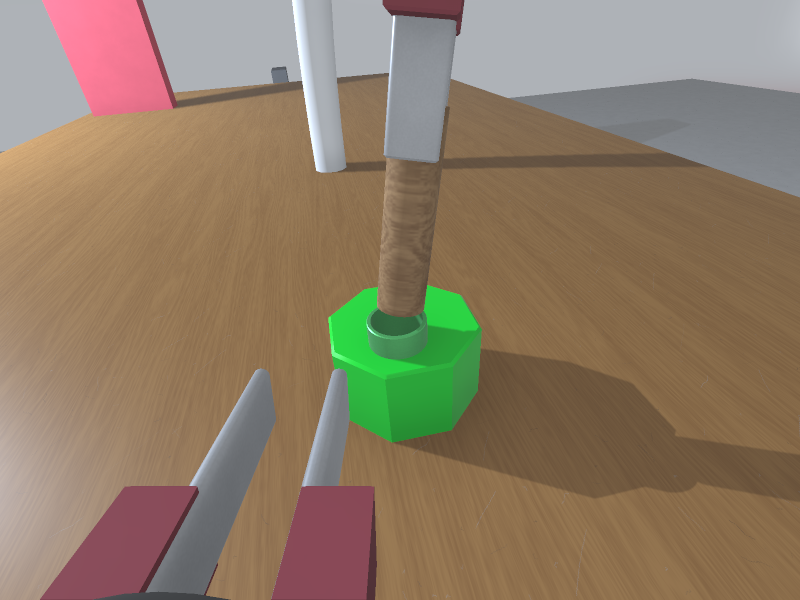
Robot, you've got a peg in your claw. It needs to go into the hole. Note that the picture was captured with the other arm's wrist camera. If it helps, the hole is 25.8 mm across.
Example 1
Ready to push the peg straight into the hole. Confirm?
No. Swing the peg's top 8.6 degrees left and 6.8 degrees towards the camera, pivoting on its bottom. Move the peg 2 mm left and 4 mm towards the camera. Then guide it straight in.
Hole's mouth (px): (396, 319)
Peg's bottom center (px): (400, 305)
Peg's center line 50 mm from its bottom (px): (410, 204)
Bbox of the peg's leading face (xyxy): [376, 294, 424, 317]
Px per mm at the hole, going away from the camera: 1.2
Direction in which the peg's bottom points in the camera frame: [-0.09, 0.89, 0.46]
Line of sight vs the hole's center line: 53.0 degrees
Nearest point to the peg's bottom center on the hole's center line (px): (395, 310)
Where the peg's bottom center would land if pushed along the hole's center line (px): (401, 313)
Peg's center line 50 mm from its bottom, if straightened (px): (393, 208)
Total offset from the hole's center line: 5 mm
